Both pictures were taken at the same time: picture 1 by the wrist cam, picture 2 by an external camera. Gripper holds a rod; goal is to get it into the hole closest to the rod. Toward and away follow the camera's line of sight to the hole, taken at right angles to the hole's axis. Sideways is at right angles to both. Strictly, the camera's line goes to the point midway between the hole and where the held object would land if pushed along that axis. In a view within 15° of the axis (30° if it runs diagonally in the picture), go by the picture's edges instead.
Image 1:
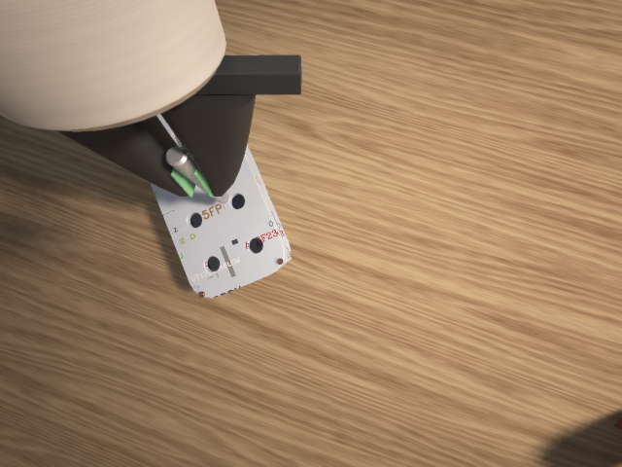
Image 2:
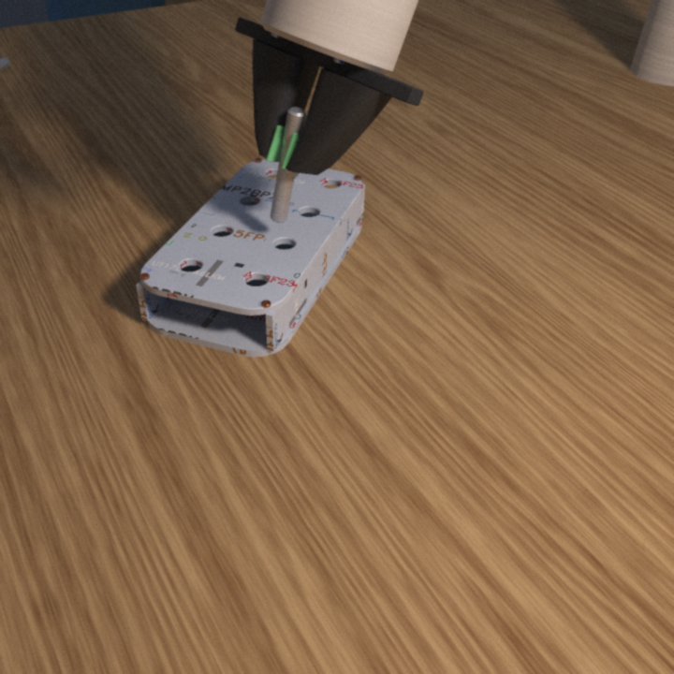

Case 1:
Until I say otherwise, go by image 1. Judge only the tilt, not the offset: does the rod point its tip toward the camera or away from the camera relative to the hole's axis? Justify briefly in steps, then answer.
Tip at (223, 197)
50 mm back along its center line: (177, 156)
If it were straight, that would be at (157, 172)
The difference has a component of 10.7 px toward the camera
At about 2.6 px/mm, that's 10.7 / 2.6 = 4.1 mm
Its back end leans asin(4.1 / 50) = 5° that way, so its tip points away from the camera
So: away
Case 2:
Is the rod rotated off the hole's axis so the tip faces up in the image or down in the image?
down
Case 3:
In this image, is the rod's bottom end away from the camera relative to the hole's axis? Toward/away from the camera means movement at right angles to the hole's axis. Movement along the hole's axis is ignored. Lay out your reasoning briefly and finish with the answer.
Image 1: tip at (223, 197), hole at (236, 201)
Image 2: tip at (278, 219), hole at (284, 243)
Let g be the gap along the axis, d the offset away from image 1's camera, and s the offset downward in image 1
s ≈ 1.2 mm
In image 1 it looks 7.8 mm out along the axis: 0.42 g + 0.91 d - 0.01 s = 7.8
In image 2 it looks 10.6 mm out along the axis: 0.85 g + 0.48 d - 0.2 s = 10.6
Solving: g = 10.7 mm, d = 3.6 mm
So: yes
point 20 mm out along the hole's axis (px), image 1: (221, 195)
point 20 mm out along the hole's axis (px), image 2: (283, 203)
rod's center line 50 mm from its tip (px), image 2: (296, 113)
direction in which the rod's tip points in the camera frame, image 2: [-0.20, 0.77, 0.61]
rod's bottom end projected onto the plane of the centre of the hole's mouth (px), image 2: (278, 239)
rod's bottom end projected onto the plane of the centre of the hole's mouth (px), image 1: (231, 200)
